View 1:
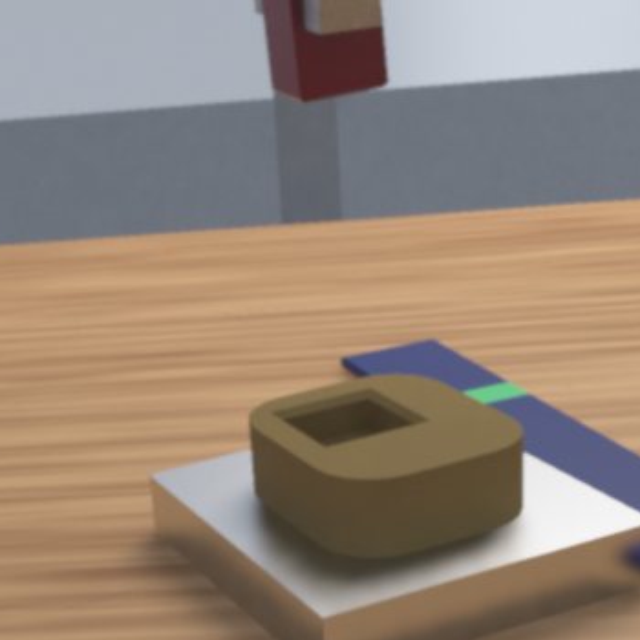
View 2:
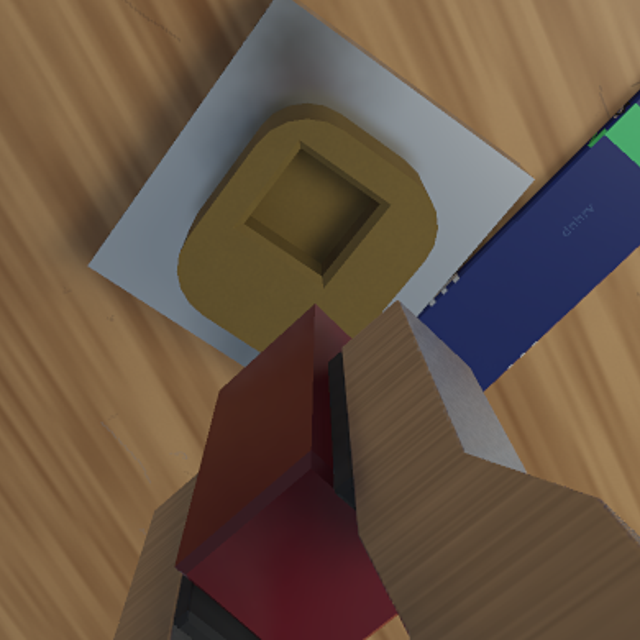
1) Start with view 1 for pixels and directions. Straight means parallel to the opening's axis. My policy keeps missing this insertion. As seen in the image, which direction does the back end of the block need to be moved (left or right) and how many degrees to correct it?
Right, 3 degrees
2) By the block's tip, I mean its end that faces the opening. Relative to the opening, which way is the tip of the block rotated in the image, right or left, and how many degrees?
Right, 3 degrees
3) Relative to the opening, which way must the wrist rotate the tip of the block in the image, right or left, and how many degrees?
Left, 3 degrees
